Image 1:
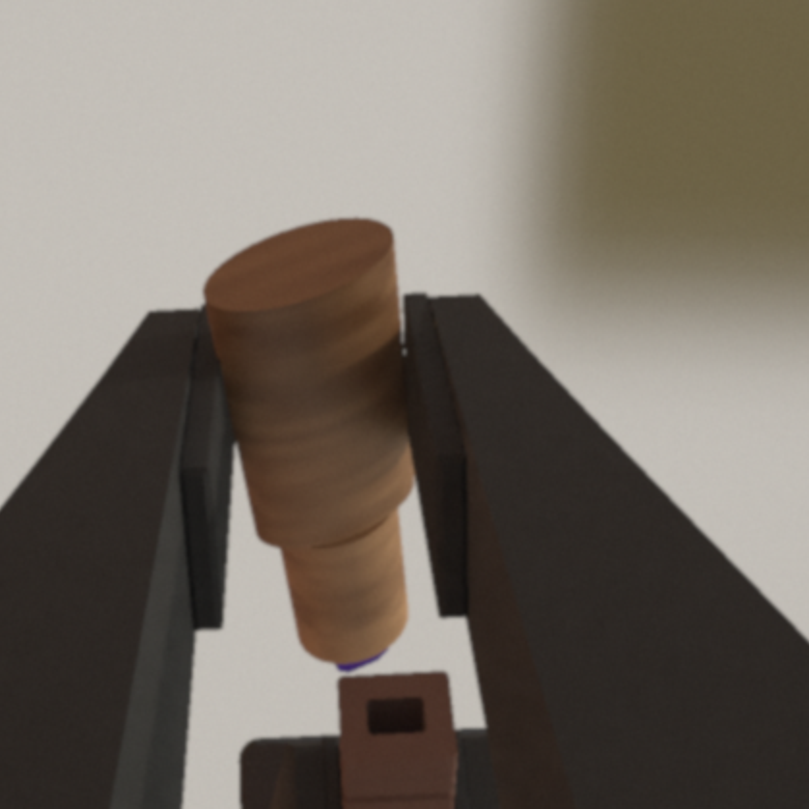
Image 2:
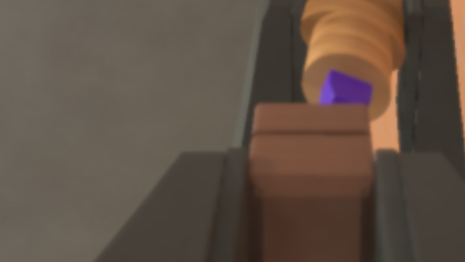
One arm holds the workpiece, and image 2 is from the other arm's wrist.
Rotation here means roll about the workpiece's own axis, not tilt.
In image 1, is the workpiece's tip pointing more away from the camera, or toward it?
Away

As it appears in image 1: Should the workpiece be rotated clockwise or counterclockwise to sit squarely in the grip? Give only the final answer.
Clockwise

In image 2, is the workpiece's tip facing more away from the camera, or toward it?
Toward
